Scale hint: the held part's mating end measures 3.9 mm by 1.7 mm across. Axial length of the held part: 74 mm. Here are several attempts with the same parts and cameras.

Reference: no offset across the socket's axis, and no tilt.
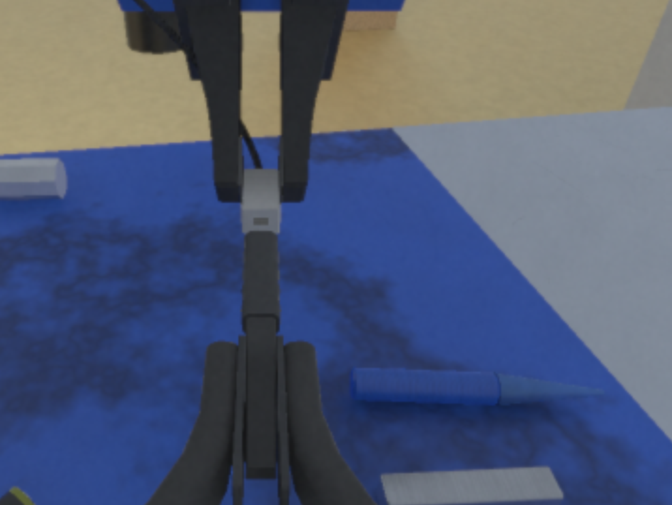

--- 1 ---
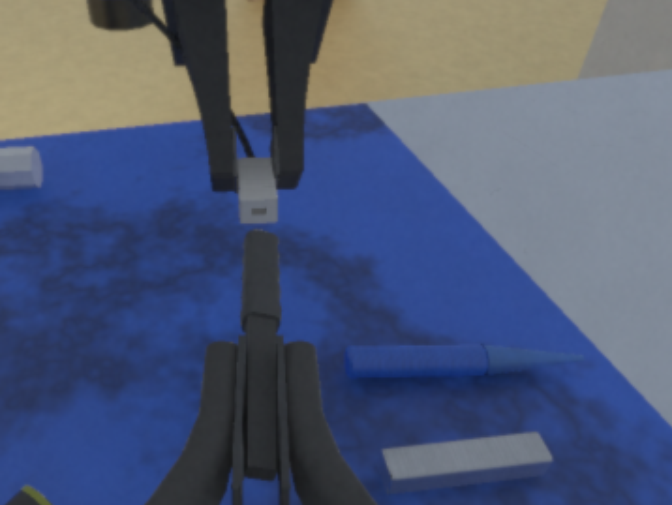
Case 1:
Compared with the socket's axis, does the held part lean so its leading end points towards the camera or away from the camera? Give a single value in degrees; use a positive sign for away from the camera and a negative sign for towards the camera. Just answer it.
3

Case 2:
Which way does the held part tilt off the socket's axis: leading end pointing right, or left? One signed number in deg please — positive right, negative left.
4
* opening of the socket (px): [258, 211]
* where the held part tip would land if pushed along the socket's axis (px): [258, 215]

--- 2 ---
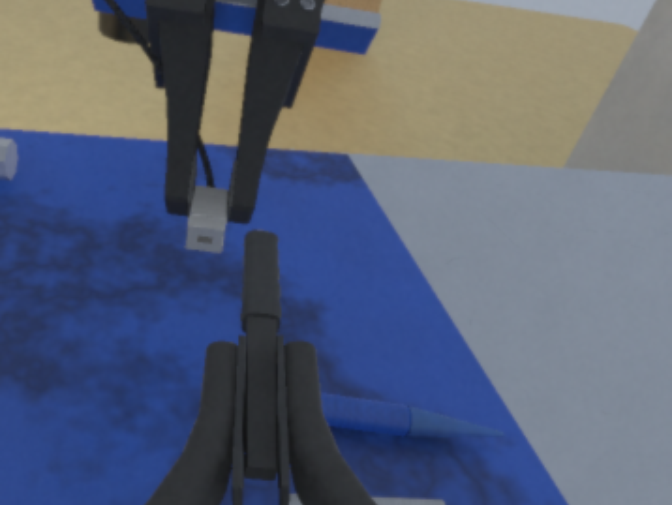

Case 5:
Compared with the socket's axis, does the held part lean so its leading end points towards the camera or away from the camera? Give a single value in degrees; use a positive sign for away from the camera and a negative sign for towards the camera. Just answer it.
0

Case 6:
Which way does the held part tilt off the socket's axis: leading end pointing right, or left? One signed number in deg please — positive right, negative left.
0
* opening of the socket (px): [204, 239]
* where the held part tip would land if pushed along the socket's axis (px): [260, 219]

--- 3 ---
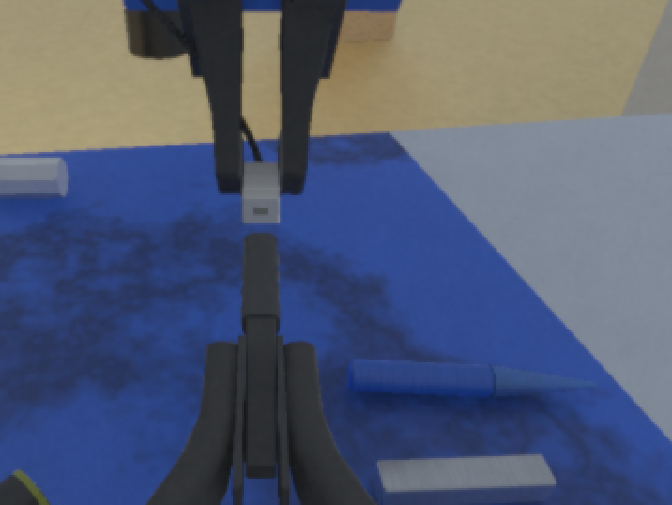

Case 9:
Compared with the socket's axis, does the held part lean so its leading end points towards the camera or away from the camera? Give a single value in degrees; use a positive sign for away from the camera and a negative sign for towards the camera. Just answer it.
0

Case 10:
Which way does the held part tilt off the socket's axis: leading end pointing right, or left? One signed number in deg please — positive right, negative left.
0
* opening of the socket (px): [260, 211]
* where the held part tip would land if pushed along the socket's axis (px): [260, 214]

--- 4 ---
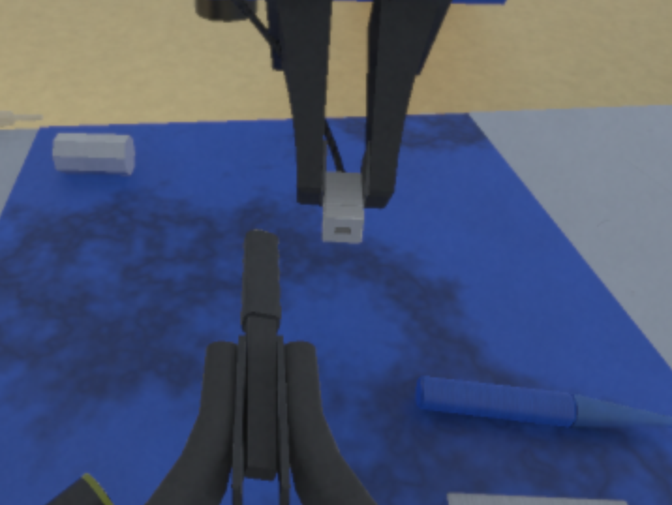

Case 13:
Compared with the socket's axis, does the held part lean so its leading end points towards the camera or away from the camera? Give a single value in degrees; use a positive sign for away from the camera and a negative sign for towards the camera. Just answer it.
4

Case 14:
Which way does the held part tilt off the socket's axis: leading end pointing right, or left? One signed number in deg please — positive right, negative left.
-6
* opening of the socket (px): [342, 230]
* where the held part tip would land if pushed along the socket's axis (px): [261, 227]

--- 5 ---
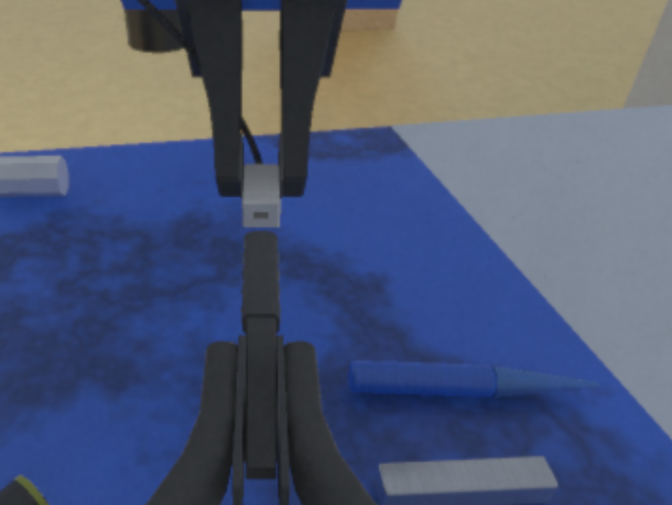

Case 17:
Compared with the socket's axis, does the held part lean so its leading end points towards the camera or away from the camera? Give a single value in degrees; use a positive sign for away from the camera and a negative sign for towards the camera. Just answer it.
0

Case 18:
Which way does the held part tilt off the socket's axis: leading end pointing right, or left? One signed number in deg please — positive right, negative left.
0
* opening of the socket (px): [261, 215]
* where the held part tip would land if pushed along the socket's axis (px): [260, 215]

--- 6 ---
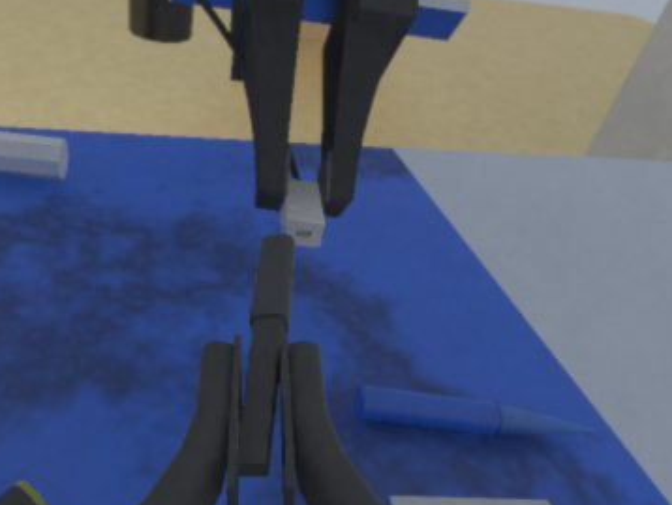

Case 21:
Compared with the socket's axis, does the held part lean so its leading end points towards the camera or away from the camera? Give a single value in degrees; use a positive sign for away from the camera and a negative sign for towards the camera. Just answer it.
2

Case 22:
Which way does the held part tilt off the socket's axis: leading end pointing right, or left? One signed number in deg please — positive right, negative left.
5
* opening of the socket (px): [303, 233]
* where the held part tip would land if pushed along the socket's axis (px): [279, 230]

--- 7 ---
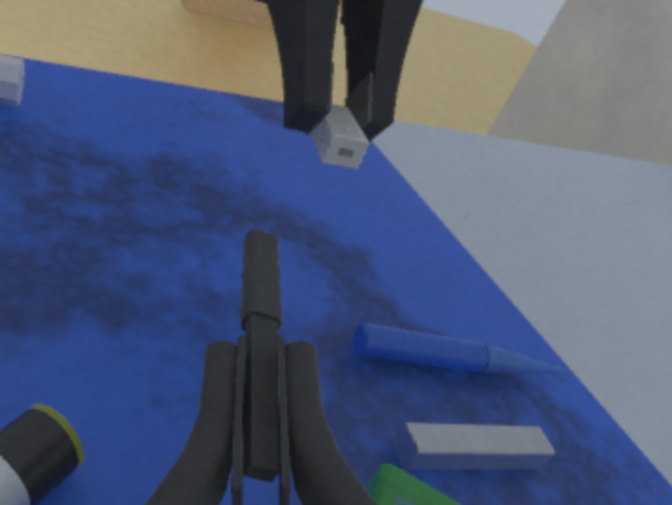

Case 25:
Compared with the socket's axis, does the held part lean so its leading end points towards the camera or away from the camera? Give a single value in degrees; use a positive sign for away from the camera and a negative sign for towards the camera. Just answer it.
4

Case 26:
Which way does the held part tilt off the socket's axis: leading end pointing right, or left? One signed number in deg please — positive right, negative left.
6
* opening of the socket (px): [345, 152]
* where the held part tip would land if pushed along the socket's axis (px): [256, 213]
